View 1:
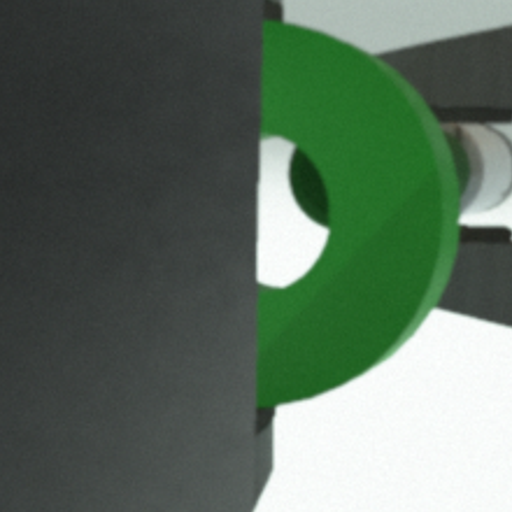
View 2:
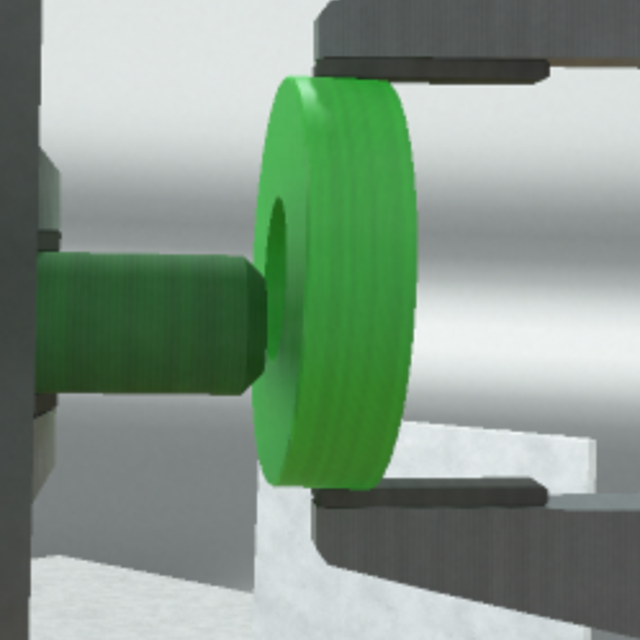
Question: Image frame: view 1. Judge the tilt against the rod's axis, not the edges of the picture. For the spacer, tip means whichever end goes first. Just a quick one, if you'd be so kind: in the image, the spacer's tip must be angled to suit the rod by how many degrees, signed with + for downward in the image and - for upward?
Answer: -2°
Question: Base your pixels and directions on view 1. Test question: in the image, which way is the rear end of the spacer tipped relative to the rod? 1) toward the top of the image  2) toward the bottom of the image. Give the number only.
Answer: 1
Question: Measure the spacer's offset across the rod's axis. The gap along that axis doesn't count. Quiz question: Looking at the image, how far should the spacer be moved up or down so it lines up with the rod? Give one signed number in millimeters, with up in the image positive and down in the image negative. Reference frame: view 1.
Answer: +3 mm
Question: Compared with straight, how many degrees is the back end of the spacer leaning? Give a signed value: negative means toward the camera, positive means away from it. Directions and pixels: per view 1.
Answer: +2°
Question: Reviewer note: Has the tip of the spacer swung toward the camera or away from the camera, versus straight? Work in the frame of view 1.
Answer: The tip has swung 2° toward the camera.
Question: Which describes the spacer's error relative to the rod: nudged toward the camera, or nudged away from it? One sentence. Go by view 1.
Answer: It's nudged away from the camera.
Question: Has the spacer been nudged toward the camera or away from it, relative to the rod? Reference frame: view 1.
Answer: Away from it
